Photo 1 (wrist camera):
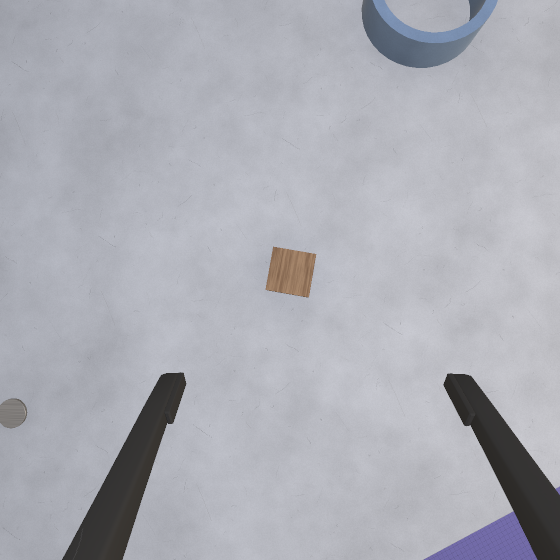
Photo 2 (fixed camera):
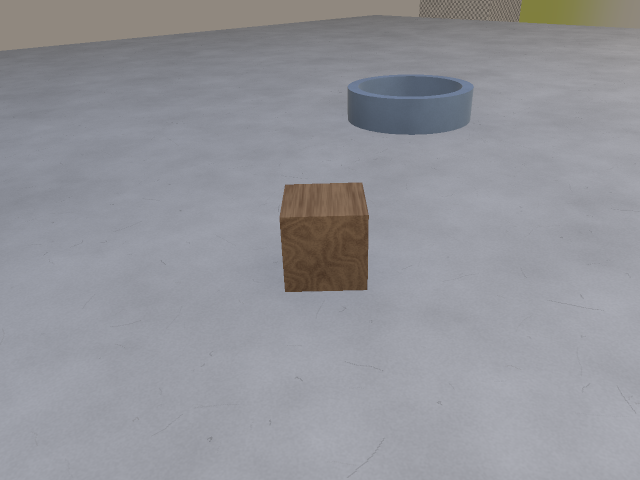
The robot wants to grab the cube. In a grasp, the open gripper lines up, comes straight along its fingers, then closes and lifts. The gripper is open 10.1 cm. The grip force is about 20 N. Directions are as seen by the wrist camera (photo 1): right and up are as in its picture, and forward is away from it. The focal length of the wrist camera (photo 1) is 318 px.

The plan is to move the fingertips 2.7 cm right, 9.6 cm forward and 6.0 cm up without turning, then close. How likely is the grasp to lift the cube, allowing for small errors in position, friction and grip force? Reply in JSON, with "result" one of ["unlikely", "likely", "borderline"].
{"result": "unlikely"}
